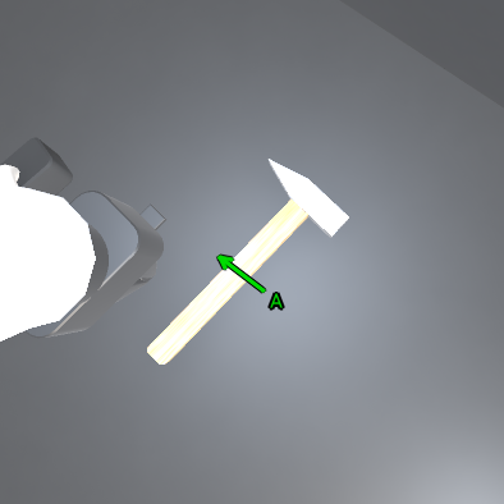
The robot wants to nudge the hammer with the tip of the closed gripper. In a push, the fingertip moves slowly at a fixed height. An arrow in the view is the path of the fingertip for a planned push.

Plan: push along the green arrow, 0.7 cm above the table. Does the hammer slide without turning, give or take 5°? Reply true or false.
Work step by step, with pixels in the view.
The push goes from (263, 290) to (220, 257).
In the view, it goes mostly left.
The center of mass is at (301, 210).
The push's line passes below the center of mass.
Pushing left, below the center of mass, turns it clockwise.
Answer: false
